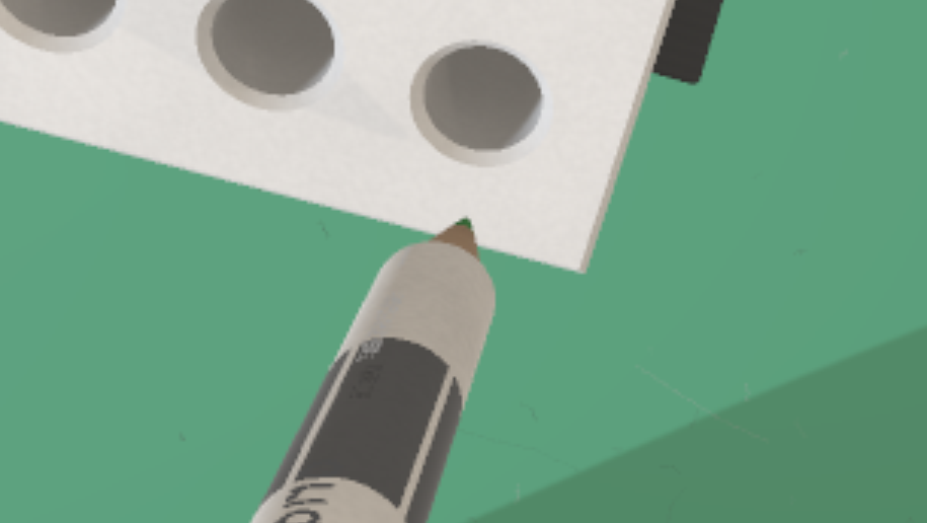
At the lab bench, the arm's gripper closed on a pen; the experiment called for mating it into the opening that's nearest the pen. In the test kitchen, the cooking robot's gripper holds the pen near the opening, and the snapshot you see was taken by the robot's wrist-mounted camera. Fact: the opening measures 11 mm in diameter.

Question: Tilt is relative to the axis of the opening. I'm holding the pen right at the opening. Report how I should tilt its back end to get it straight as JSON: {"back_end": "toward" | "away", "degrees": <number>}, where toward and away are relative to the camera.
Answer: {"back_end": "away", "degrees": 11}

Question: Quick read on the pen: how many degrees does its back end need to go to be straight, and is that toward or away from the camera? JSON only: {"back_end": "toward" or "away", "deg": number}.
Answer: {"back_end": "away", "deg": 11}

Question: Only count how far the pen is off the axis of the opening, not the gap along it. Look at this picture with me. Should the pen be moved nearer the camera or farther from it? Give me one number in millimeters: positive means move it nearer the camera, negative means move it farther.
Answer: +6.0 mm

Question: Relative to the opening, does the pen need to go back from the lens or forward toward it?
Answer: Forward toward the lens, 6.0 mm.

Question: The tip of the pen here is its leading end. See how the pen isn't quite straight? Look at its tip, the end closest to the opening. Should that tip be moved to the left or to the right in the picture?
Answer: Left

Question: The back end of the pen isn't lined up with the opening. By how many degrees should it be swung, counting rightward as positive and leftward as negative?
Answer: +3°
